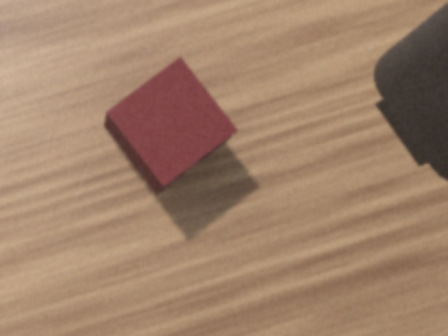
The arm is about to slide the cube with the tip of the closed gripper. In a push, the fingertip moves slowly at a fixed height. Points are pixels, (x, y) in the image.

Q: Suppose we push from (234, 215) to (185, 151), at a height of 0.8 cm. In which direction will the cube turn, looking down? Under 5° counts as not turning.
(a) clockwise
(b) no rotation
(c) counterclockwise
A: b

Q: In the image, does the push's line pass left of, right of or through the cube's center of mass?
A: Through it

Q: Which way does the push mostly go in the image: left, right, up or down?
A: up
